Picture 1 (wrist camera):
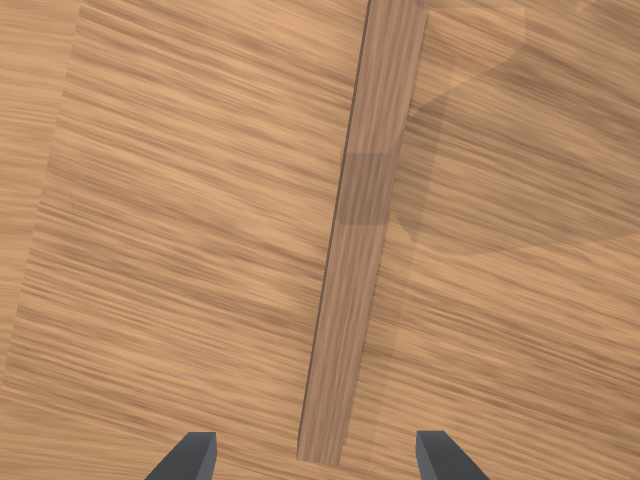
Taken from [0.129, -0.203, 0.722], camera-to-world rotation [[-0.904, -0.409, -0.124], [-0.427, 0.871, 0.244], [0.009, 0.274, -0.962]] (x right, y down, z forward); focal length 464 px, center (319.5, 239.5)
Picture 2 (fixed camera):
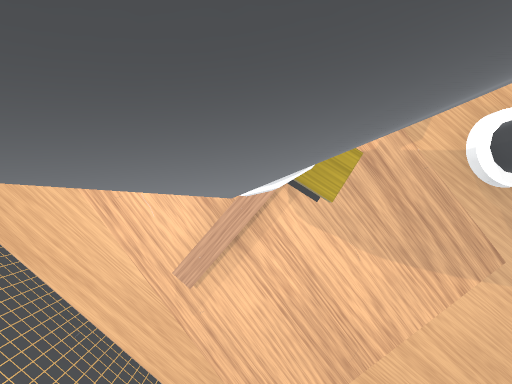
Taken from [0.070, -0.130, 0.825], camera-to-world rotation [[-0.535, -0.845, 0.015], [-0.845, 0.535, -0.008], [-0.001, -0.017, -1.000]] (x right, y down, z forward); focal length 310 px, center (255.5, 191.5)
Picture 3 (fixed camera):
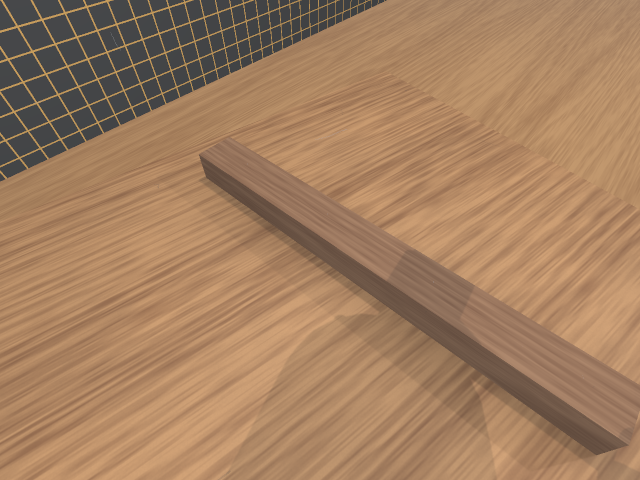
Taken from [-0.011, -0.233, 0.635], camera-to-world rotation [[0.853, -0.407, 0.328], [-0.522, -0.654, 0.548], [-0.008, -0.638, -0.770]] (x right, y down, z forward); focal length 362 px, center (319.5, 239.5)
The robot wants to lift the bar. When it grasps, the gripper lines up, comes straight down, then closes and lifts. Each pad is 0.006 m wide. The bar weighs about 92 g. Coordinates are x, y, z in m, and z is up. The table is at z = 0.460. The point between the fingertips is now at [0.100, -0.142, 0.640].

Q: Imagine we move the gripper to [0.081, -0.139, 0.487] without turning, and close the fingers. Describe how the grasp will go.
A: The fingers miss it, and close on air.

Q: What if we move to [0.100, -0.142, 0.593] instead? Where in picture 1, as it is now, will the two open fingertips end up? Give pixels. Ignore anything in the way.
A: [248, 335] and [384, 334]

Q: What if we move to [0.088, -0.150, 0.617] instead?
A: [288, 372] and [451, 372]

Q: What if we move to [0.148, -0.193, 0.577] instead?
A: [173, 110] and [312, 110]

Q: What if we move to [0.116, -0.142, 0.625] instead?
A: [164, 373] and [341, 372]

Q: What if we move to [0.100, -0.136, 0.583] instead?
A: [245, 336] and [371, 335]

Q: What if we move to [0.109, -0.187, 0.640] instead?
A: [258, 239] and [485, 239]
